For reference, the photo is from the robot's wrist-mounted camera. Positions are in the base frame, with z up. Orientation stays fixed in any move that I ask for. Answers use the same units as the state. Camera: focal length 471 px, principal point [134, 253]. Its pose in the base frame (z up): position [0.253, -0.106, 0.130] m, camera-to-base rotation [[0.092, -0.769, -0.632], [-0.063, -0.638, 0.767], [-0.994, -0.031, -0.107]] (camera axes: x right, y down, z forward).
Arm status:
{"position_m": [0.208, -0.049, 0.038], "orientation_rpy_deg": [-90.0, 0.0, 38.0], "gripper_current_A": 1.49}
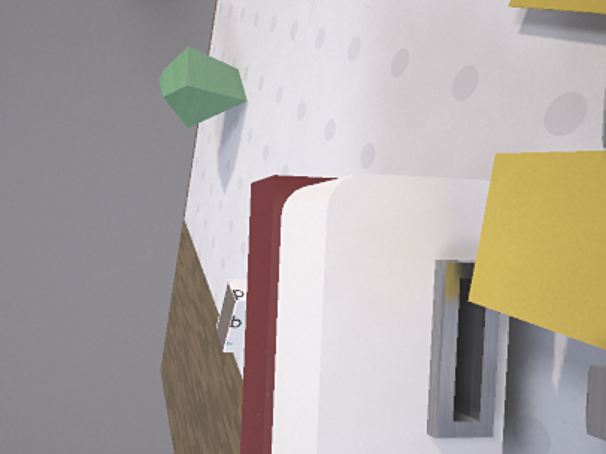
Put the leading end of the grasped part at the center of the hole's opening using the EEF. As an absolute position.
[0.183, -0.063, 0.039]
